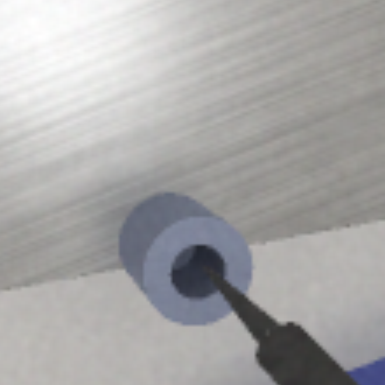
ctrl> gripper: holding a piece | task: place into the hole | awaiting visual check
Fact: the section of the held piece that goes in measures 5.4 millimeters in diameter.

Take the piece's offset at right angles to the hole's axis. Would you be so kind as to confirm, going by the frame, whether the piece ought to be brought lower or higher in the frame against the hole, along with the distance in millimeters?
Lower, 3 mm
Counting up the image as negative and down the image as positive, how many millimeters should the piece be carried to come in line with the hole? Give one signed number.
+3 mm
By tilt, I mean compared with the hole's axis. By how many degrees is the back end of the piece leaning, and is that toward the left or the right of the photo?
16°, toward the right.
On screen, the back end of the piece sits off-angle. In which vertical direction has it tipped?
Down
